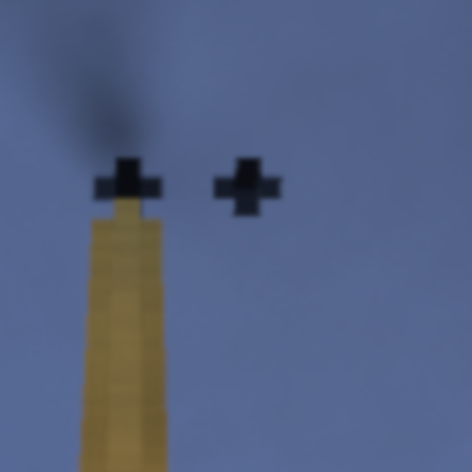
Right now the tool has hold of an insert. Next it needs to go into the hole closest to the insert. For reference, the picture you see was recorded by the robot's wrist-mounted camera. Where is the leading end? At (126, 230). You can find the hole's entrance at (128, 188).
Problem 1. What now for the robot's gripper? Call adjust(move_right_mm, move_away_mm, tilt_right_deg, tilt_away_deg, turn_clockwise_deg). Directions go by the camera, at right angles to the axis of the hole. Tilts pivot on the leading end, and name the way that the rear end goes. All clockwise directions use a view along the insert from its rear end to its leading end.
adjust(0.1, 0.1, 0, 0, 0)
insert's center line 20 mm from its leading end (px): (125, 332)
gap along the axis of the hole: 9.6 mm
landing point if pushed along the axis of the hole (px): (127, 187)
